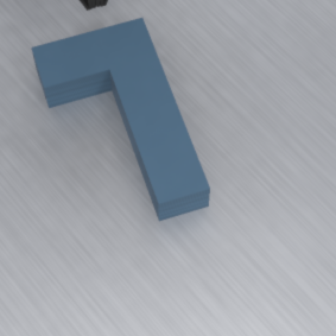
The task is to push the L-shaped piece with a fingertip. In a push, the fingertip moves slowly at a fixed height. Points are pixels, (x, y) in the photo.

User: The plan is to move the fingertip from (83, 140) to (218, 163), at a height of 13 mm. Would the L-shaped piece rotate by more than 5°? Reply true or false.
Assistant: true
